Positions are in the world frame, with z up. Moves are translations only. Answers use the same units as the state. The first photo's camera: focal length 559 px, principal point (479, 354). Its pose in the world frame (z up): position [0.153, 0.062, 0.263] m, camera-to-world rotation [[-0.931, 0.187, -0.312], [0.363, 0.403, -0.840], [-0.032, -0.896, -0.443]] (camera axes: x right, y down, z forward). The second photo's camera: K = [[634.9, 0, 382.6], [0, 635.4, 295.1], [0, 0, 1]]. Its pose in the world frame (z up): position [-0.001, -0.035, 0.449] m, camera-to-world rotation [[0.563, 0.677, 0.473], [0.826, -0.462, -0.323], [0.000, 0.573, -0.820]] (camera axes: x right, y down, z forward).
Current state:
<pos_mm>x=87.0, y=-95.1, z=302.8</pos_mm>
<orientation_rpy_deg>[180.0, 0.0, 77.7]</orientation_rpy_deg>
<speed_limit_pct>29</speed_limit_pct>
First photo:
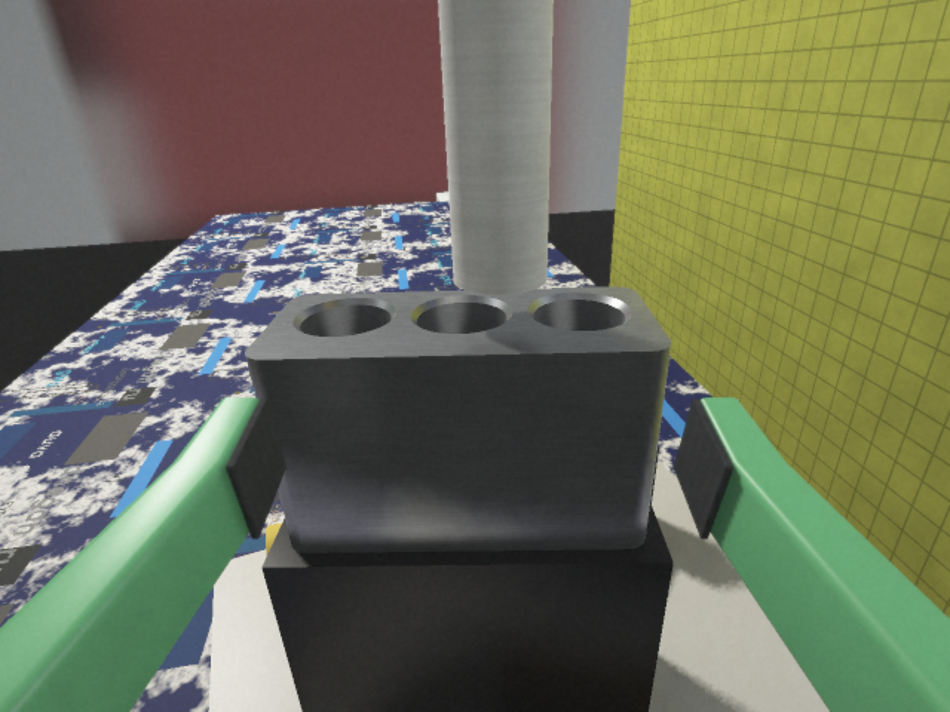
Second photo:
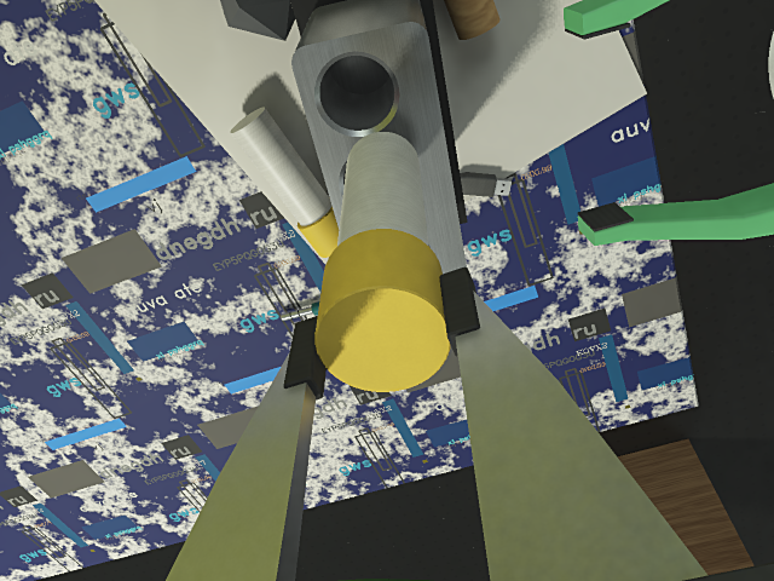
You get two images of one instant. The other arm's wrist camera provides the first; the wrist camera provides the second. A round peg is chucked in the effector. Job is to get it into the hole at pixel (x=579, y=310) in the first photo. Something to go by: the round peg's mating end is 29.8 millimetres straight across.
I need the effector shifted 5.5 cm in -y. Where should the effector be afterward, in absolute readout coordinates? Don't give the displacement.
x=87.0, y=-150.1, z=302.8
